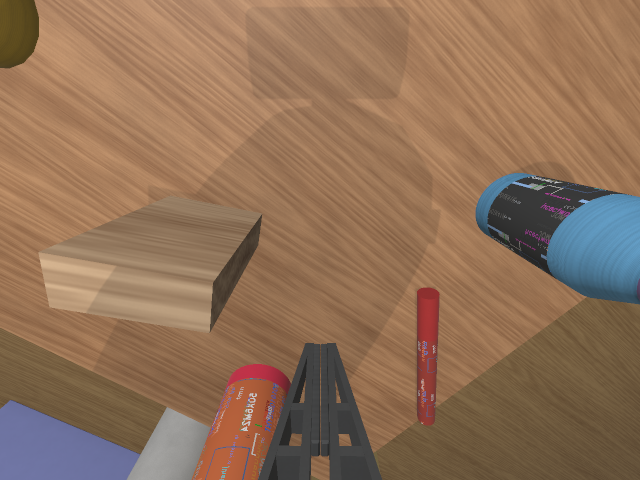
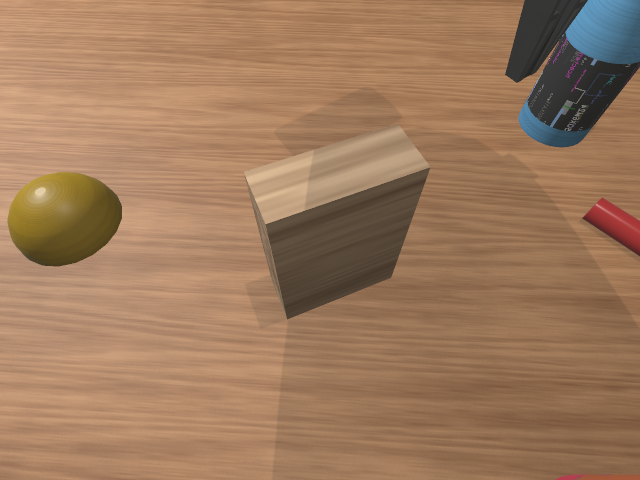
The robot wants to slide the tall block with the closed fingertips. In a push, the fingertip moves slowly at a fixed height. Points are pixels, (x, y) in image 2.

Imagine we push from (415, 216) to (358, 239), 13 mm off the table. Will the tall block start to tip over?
No
